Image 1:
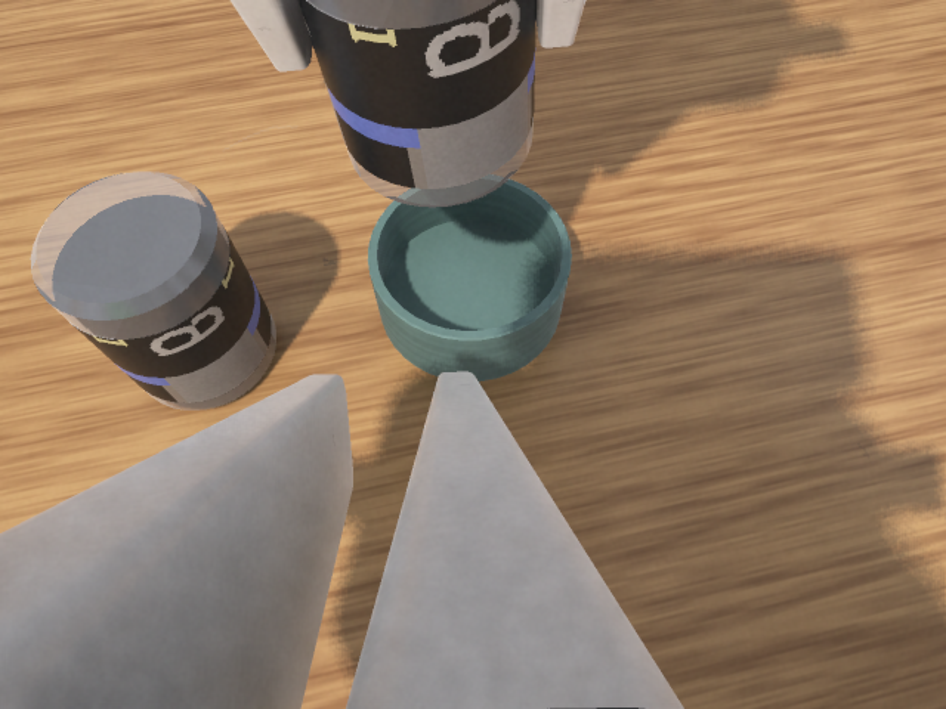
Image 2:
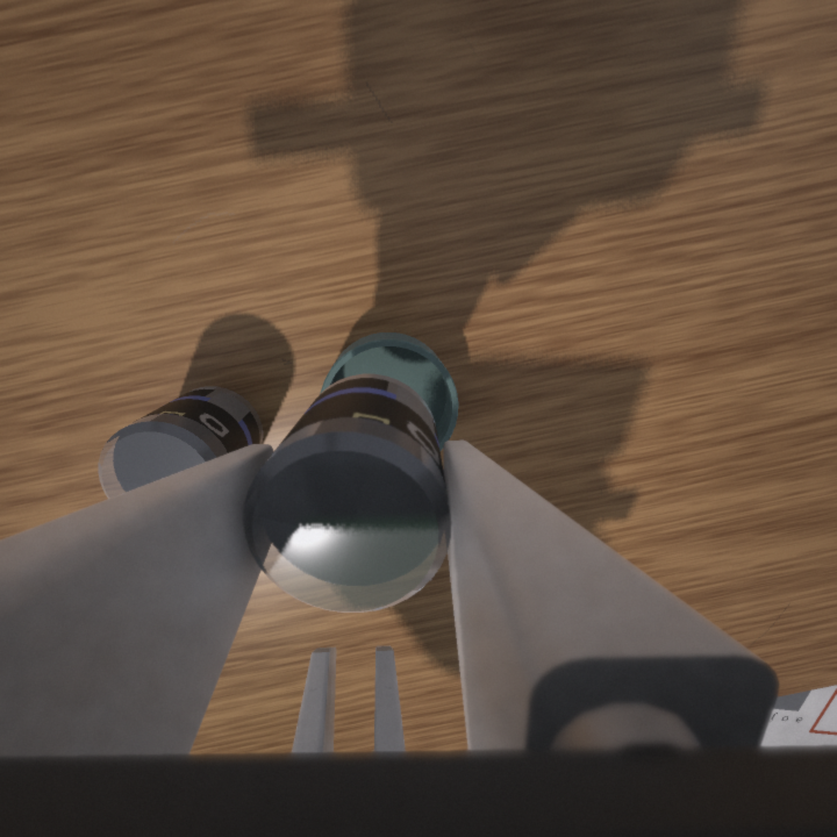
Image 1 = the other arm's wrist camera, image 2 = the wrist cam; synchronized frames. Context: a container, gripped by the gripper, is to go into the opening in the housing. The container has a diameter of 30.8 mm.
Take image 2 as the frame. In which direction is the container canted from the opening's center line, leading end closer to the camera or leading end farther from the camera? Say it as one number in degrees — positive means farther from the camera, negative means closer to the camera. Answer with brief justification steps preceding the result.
If it were straight, the container would be seen about 20° from end-on
It's seen about 21° from end-on
Its tail end leans 21 - 20 = 1° farther from the camera, so its leading end points closer to the camera
Answer: -1
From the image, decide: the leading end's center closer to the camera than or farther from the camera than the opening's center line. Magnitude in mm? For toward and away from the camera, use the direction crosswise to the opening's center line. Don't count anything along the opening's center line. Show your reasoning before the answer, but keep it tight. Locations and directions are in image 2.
Image 2: leading end at [371, 436], opening at [389, 410]
Image 1: leading end at [441, 141], opening at [469, 249]
Let g be the gap along the axis, d the offset away from image 2's camera, and s the offset to the right in image 2
s ≈ -4.6 mm
In image 2 it looks 6.0 mm out along the axis: 0.28 g + 0.96 d + 0.06 s = 6.0
In image 1 it looks 18.0 mm out along the axis: 0.58 g - 0.81 d - 0.02 s = 18.0
Solving: g = 28.4 mm, d = -1.8 mm
Answer: 1.8 mm closer
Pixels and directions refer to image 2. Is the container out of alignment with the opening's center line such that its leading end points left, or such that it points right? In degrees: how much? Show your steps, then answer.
Leading end at [371, 436]
30 mm back along its center line: [355, 497]
If it were straight, that would be at [366, 495]
The difference has a component of 10.4 px left
At about 5.92 px/mm, that's 10.4 / 5.92 = 1.8 mm
Its tail end leans asin(1.8 / 30) = 3° that way, so its leading end points right
Answer: 3 deg right
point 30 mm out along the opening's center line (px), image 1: [467, 142]
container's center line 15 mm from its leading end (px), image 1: [430, 68]
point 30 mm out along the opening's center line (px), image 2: [390, 445]
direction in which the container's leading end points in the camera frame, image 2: [0.00, -0.33, 0.94]
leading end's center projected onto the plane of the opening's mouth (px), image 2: [374, 404]
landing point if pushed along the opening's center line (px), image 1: [447, 242]
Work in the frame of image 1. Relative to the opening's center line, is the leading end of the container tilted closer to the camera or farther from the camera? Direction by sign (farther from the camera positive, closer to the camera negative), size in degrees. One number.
0
